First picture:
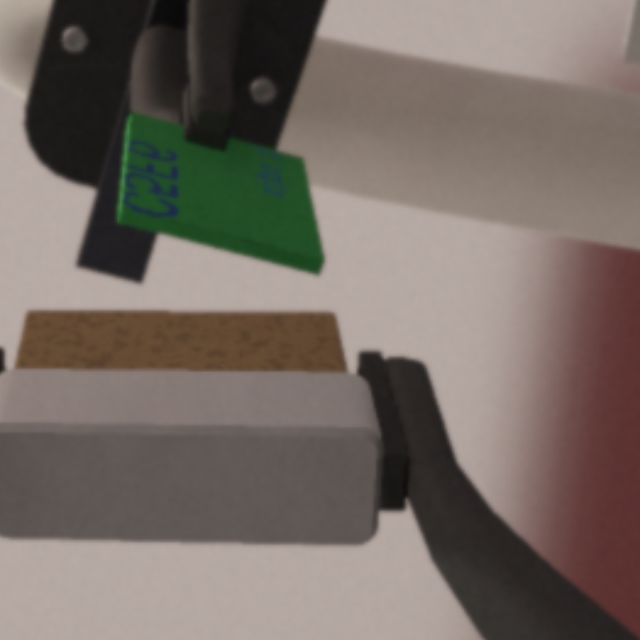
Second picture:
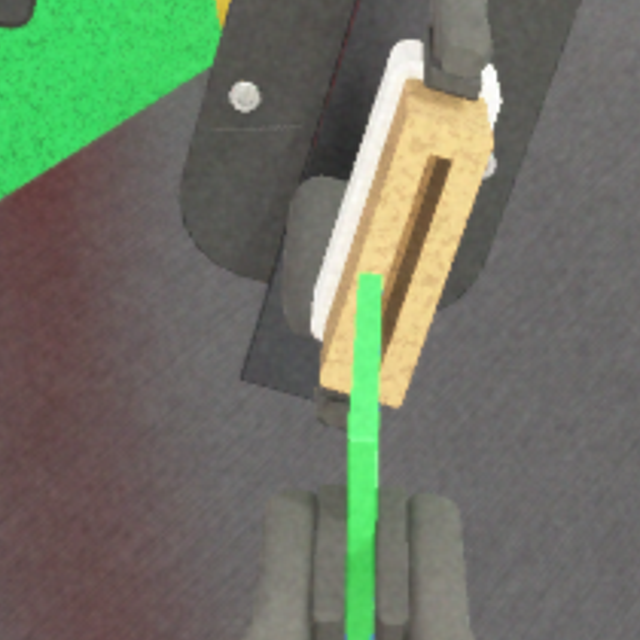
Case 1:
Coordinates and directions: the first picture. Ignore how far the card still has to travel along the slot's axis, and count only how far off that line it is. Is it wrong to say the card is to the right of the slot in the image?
No
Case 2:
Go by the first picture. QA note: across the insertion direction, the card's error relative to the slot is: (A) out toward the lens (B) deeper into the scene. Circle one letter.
A
